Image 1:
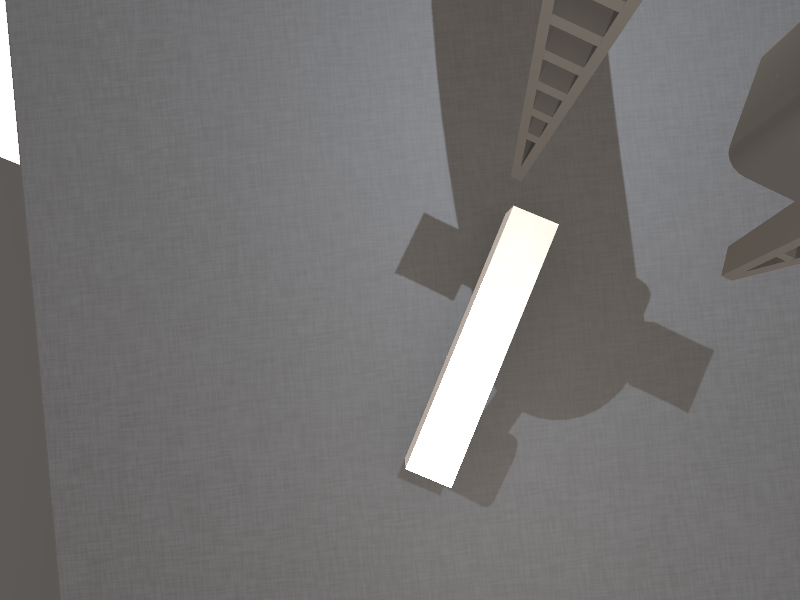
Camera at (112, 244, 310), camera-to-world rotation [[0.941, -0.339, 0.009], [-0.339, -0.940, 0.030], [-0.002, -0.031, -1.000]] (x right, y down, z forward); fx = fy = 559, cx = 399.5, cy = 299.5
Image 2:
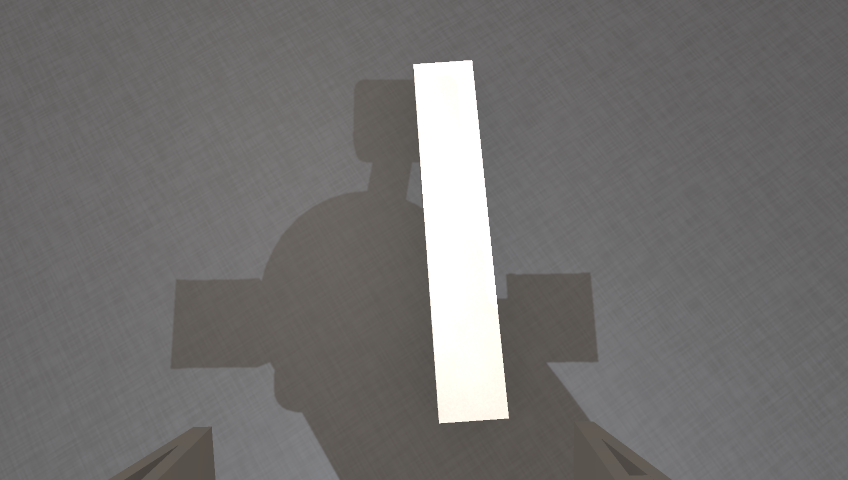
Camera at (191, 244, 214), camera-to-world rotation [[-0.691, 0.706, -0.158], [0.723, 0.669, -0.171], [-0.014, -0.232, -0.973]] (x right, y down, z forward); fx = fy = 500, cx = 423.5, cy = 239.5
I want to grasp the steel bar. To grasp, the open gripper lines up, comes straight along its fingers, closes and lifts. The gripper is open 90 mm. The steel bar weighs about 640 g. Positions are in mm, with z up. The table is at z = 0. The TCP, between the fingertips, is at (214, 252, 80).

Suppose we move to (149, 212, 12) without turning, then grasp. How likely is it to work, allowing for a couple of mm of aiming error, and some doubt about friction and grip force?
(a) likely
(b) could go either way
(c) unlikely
a

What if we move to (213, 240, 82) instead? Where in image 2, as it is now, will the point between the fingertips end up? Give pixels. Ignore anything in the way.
(360, 413)

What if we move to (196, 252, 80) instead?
(443, 397)

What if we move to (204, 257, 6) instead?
(432, 408)

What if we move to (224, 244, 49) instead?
(360, 439)

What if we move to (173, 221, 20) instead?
(420, 284)

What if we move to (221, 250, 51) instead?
(379, 445)
